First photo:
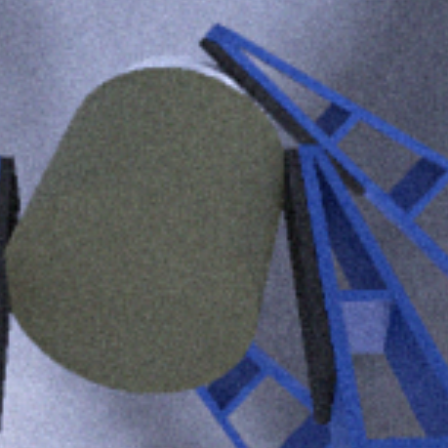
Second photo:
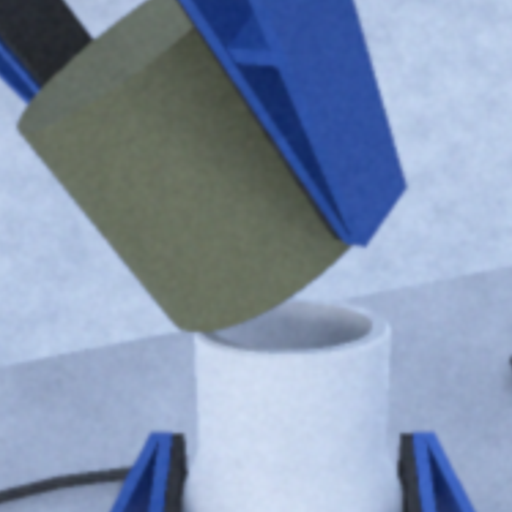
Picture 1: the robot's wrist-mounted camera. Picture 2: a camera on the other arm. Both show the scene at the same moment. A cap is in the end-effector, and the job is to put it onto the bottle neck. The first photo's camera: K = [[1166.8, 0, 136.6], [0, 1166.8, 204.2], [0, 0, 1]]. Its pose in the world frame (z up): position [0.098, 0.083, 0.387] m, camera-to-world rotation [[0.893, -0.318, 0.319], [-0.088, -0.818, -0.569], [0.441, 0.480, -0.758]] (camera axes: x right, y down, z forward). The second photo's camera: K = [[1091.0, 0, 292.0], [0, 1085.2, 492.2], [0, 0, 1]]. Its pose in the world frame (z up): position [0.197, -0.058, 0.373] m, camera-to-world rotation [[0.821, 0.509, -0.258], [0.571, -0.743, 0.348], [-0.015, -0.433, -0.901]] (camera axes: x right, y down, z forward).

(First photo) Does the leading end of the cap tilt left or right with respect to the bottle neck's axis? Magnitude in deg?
Right, 12 deg
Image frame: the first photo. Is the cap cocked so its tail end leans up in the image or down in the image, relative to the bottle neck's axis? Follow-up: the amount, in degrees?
Down, 32 deg
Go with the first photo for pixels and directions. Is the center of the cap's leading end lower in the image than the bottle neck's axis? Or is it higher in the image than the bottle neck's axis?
Lower
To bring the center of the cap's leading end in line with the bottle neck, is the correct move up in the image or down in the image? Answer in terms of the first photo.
Up
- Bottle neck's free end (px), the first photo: (178, 147)
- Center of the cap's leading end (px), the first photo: (175, 165)
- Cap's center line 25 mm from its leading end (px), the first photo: (129, 292)
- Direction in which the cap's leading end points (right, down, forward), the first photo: [0.22, -0.58, 0.79]
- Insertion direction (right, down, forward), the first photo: [0.01, -0.06, 1.00]
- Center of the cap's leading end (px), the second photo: (273, 246)
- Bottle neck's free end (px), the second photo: (292, 324)
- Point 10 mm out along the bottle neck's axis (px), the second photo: (292, 237)
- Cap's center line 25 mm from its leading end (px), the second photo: (136, 50)
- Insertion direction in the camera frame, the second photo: [0.00, 0.90, 0.43]
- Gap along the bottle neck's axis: 9 mm
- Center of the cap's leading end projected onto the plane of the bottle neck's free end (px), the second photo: (274, 326)
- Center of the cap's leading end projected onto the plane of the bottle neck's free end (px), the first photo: (173, 163)
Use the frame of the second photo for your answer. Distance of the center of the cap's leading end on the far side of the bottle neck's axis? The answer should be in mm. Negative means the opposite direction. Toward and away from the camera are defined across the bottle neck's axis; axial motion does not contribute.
-1
